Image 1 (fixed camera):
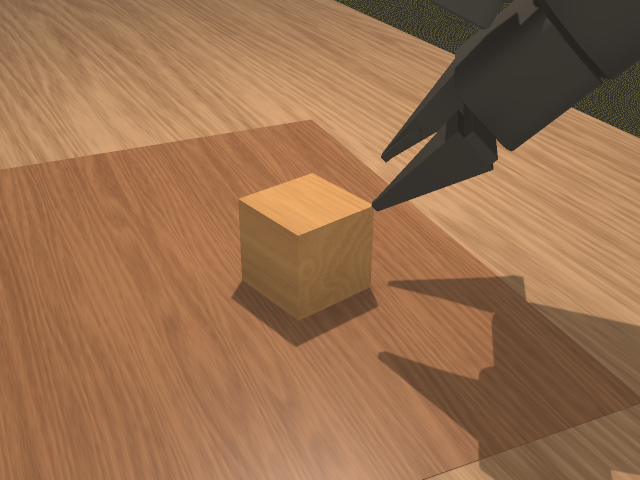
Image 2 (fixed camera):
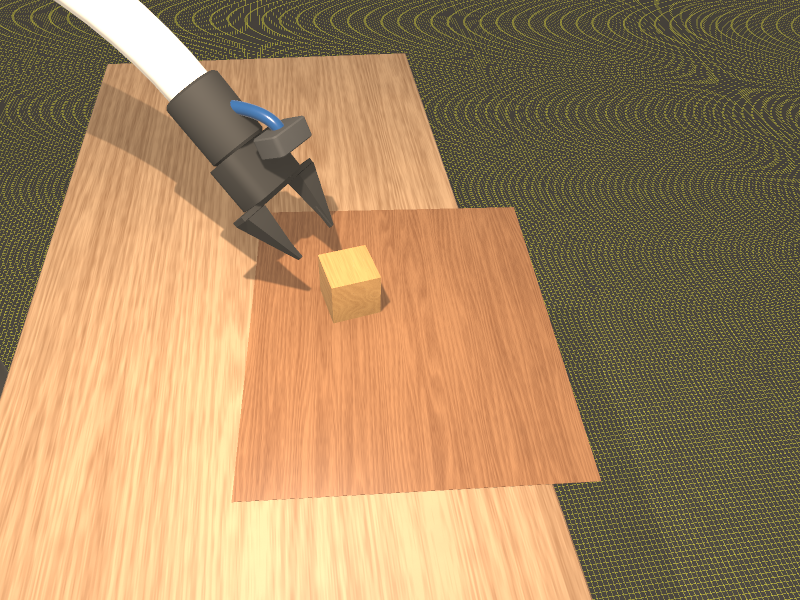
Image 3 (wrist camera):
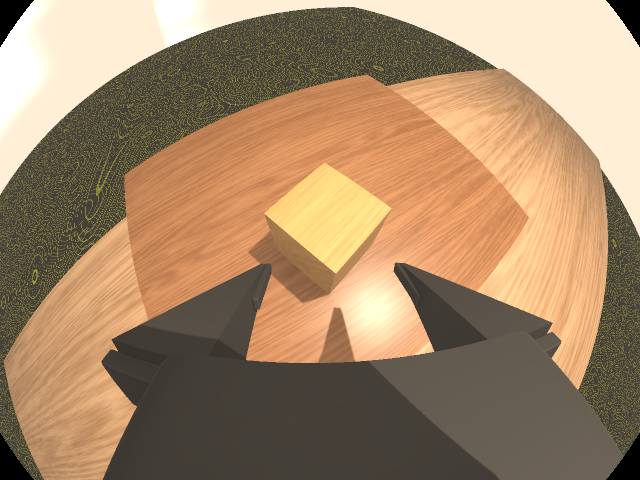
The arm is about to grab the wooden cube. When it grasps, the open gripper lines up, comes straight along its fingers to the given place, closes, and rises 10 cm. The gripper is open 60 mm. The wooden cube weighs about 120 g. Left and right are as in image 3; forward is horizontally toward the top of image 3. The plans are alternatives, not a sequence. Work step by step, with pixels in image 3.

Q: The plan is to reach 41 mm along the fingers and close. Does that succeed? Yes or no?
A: Open fingertips: (282, 239) and (374, 239)
Their height above the table: 46 mm
Way in: clear.
The fingers overlap it by 19 mm from their tips.
They meet a corner or a slope.
That's too steep for friction to hold.
Answer: No

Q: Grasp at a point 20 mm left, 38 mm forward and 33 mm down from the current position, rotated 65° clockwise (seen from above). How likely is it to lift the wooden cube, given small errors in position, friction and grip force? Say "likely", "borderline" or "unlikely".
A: Open fingertips: (282, 196) and (318, 267)
Their height above the table: 42 mm
Way in: a finger hits the wooden cube at (318, 266).
Answer: unlikely

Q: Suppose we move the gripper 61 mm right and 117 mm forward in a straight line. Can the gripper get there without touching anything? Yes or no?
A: Path of the gripper's tip: (334, 268) to (405, 124)
Height above the table: 75 mm to 75 mm
Nothing is in the way.
Answer: Yes
